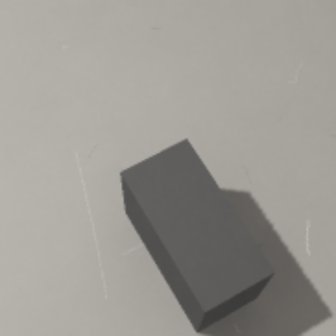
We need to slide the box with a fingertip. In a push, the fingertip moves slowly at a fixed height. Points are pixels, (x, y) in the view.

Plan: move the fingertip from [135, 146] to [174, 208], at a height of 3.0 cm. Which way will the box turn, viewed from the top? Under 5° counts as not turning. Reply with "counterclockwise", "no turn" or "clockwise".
no turn
